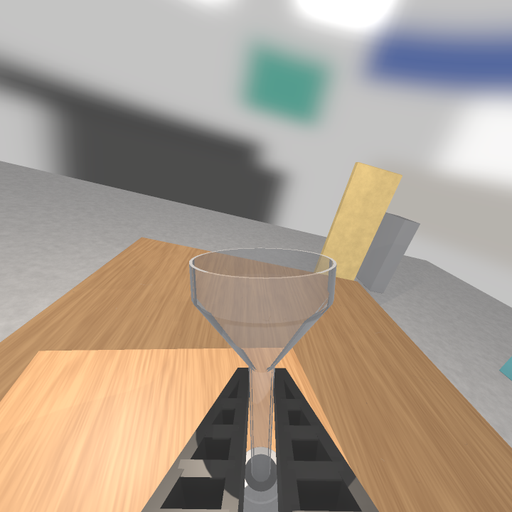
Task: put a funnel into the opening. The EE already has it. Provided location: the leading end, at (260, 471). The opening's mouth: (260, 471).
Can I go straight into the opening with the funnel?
Yes. It's lined up and straight, so push it straight in.
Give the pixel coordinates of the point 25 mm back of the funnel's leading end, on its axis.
(261, 413)
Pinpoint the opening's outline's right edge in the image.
(277, 471)
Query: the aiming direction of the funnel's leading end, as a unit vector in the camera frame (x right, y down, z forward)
[-0.01, 0.98, 0.20]
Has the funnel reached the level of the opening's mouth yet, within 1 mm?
Yes
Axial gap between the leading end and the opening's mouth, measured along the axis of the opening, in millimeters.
0 mm
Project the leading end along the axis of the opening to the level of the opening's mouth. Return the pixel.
(260, 471)
